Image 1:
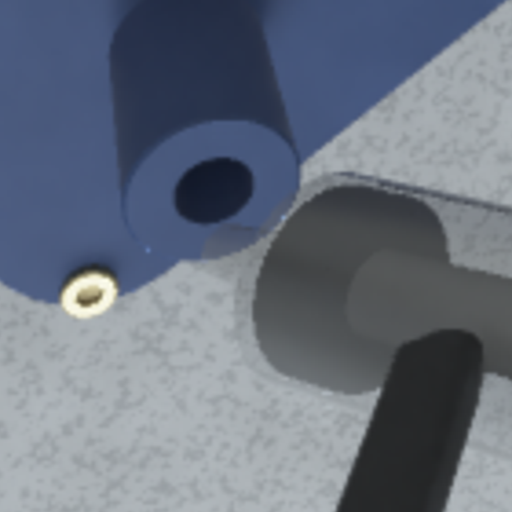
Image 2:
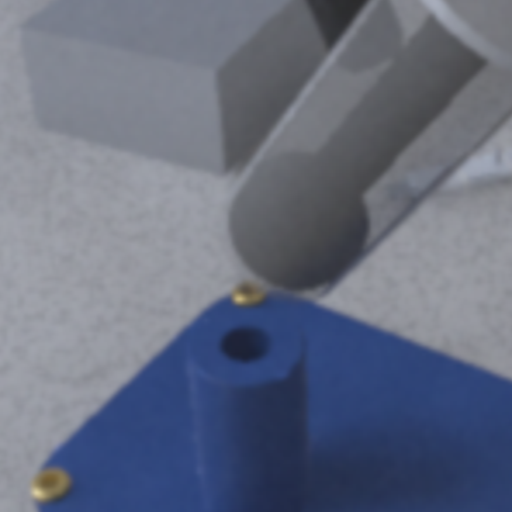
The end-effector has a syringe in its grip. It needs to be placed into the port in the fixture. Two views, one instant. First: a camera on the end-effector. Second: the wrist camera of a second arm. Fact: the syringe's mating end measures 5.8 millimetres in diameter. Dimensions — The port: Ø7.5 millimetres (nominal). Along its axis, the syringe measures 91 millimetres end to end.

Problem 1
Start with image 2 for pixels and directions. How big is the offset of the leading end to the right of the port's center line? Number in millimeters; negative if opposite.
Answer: 1
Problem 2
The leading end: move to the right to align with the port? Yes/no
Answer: No
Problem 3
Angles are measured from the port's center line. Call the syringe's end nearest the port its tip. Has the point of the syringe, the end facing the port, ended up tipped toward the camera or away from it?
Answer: Away from it
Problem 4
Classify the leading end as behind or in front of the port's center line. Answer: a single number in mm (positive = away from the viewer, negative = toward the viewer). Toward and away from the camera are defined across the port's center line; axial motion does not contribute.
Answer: 1
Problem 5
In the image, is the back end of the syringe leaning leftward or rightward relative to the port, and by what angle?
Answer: Rightward, 22°
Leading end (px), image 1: [223, 250]
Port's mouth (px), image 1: [214, 191]
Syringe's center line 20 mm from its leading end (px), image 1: [375, 291]
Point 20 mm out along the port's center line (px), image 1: [238, 320]
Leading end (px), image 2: [247, 279]
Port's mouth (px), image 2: [246, 344]
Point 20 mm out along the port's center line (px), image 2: [238, 227]
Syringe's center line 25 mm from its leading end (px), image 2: [323, 193]
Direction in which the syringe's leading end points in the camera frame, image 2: [-0.31, 0.40, 0.86]
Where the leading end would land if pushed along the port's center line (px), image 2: [251, 341]
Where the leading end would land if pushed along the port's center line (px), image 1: [211, 183]
